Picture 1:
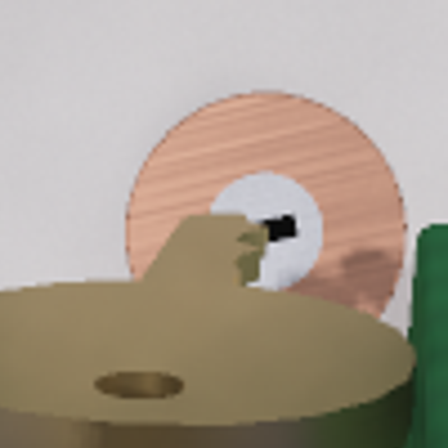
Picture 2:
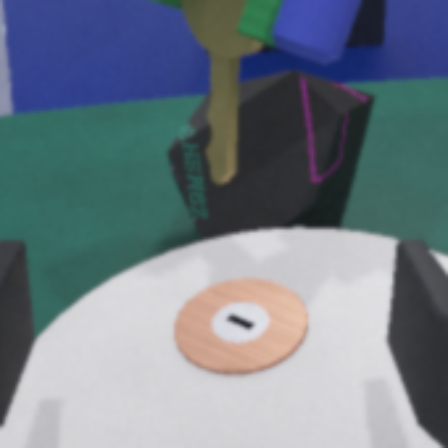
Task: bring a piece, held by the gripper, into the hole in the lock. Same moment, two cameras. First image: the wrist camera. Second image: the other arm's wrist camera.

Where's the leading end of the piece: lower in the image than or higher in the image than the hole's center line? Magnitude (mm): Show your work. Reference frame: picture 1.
Tip at [229, 226], hole at [264, 232]
Gap along the axis ≈ 38.6 mm
Pushed straight in, it lands at [265, 232]
Its miss has a component of 0.2 px toward the bottom of the picture
Scale that way ≈ 9.28 px/mm
Offset = 0.2 / 9.28 = 0.0 mm
Answer: 0.0 mm
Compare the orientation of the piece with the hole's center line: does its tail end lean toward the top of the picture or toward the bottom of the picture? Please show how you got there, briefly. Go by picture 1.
Tip at [229, 226]
30 mm back along its center line: [183, 325]
If it were straight, that would be at [176, 218]
The difference has a component of 107.5 px toward the bottom of the picture
At about 17.9 px/mm, that's 107.5 / 17.9 = 6.0 mm
Its tail end leans asin(6.0 / 30) = 12° that way, so its tip points toward the top of the picture
Answer: Down
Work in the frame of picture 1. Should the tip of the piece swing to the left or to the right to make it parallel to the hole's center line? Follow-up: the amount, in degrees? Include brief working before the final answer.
Tip at [229, 226]
30 mm back along its center line: [183, 325]
If it were straight, that would be at [176, 218]
The difference has a component of 5.8 px to the right
At about 17.6 px/mm, that's 5.8 / 17.6 = 0.3 mm
Its tail end leans asin(0.3 / 30) = 1° that way, so its tip points to the left
Answer: Right, 1°
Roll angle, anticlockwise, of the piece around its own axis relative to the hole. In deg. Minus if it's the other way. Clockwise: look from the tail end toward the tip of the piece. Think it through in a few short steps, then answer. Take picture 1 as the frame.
Across its tip, its midline runs from [217, 225] to [242, 227]
Matched to the hole, that would run from [217, 229] to [242, 223]
So it's rolled about 16° clockwise
Answer: -16
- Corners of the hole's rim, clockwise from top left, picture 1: [230, 227], [293, 213], [298, 236], [235, 250]
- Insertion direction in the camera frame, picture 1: [0.07, 0.12, 0.99]
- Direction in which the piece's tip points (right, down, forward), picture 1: [0.06, -0.08, 0.99]
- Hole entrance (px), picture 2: [240, 321]
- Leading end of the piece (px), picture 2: [219, 180]
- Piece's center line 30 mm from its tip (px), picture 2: [223, 33]
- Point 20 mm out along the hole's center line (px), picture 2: [230, 253]
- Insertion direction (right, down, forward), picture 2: [0.13, 0.78, 0.61]
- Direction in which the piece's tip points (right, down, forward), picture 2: [-0.02, 0.86, 0.50]
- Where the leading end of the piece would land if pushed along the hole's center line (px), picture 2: [240, 321]
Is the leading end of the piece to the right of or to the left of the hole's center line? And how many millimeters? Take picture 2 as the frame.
0.0 mm
